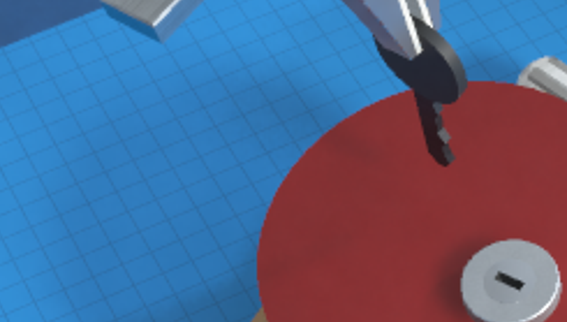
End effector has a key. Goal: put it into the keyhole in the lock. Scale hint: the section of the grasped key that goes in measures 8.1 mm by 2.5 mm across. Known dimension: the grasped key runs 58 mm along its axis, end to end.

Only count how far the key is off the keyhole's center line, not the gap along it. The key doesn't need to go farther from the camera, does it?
No, it doesn't.
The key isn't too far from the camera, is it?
Yes, it is.
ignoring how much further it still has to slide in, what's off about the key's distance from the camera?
it's too far
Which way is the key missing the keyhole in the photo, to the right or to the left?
It's missing it to the left.
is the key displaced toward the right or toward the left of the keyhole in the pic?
toward the left
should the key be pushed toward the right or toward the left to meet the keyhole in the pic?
toward the right
